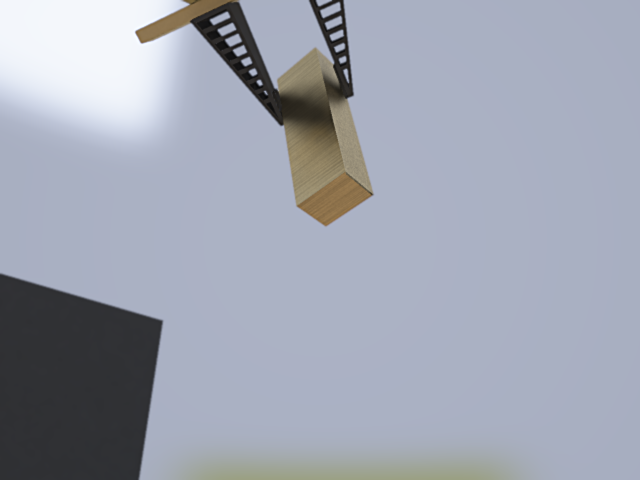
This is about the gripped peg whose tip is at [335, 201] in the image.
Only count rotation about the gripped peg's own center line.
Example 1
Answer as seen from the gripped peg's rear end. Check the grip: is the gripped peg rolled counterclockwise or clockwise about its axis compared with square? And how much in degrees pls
clockwise, 19°
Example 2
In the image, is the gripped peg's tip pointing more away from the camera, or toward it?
toward
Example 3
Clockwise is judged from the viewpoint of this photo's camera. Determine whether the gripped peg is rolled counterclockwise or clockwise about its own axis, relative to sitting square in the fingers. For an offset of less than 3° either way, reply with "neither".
counterclockwise
